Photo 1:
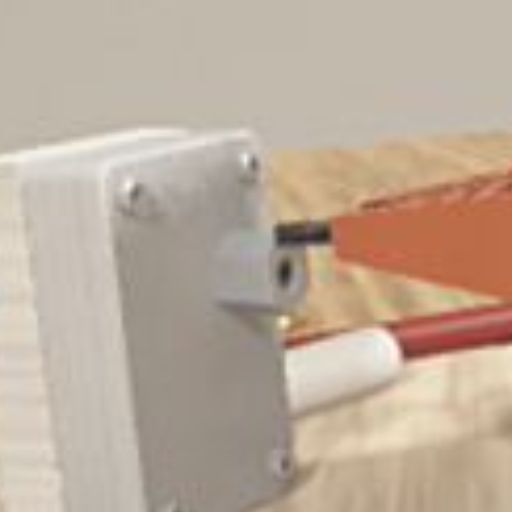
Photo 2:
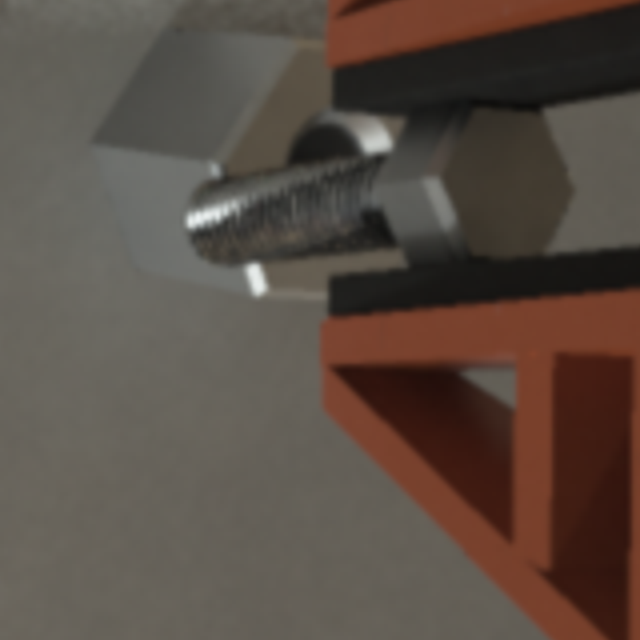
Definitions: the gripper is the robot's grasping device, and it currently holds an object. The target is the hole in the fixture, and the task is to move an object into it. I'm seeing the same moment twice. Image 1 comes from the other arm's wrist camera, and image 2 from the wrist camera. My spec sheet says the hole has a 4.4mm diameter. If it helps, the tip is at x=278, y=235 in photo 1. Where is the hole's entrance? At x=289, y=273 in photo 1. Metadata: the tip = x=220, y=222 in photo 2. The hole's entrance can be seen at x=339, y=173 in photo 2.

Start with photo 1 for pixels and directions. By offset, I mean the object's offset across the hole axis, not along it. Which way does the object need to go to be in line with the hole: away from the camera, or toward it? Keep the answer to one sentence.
It needs to go away from the camera.
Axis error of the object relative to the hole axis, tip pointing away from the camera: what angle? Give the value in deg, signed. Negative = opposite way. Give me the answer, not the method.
-11
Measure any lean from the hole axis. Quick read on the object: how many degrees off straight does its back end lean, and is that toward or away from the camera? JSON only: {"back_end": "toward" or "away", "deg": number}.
{"back_end": "away", "deg": 11}
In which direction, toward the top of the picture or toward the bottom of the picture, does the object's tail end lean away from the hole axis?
Up
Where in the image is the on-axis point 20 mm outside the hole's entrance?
x=405, y=274
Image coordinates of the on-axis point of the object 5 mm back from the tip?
x=310, y=233
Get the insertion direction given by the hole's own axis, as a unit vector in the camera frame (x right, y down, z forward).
[-0.90, -0.01, 0.43]
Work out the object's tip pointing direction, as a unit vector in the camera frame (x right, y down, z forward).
[-0.97, 0.04, 0.25]
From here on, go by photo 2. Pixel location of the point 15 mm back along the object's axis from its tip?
x=452, y=191
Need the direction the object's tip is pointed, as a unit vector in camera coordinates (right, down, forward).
[-0.39, 0.01, 0.92]
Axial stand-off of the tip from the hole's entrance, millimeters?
0.5 mm
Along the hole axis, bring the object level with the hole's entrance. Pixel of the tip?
x=214, y=221
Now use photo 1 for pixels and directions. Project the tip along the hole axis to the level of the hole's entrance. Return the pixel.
x=275, y=235
